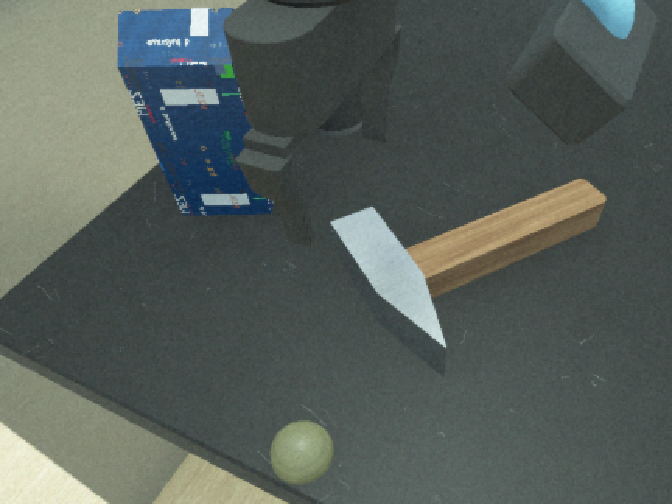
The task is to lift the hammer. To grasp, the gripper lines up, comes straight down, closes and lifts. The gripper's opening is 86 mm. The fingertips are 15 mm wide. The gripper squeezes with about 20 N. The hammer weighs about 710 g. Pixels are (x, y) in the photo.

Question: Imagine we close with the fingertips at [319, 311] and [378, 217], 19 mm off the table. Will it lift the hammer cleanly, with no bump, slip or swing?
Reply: No.
